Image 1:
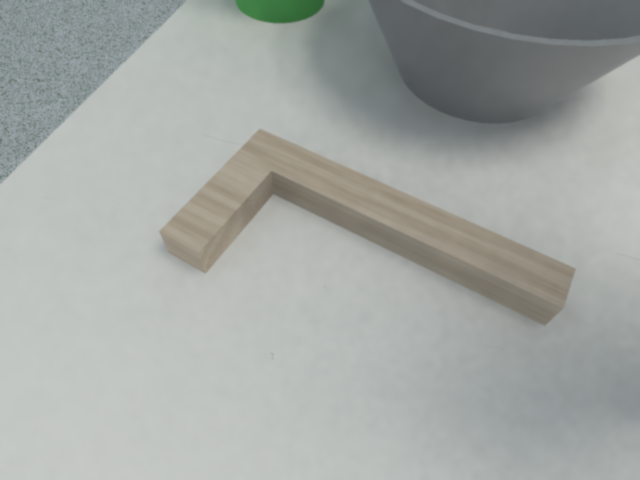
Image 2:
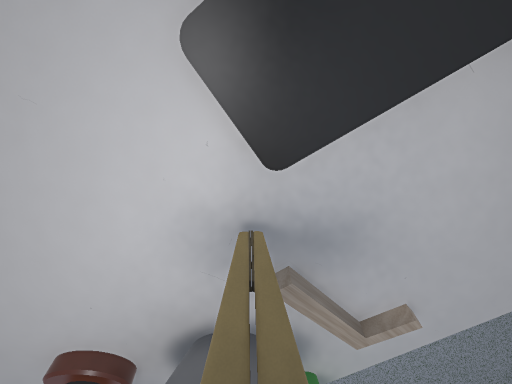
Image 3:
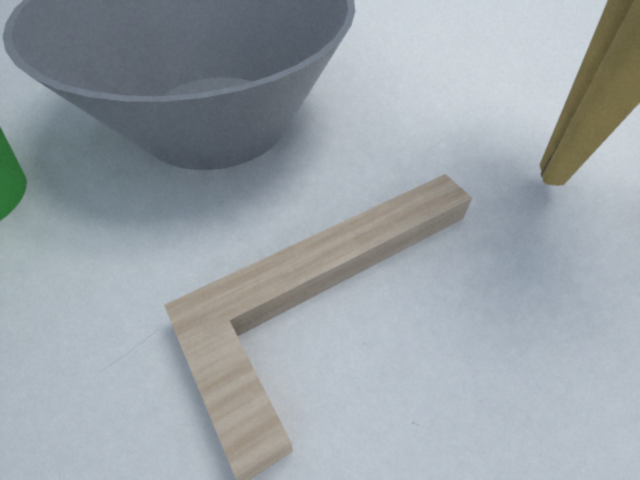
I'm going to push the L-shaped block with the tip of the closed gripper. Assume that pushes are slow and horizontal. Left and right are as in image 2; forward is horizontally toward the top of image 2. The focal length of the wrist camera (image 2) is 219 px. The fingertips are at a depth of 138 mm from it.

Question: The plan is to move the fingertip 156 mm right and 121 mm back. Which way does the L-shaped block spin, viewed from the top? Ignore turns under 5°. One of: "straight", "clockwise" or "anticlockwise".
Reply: clockwise
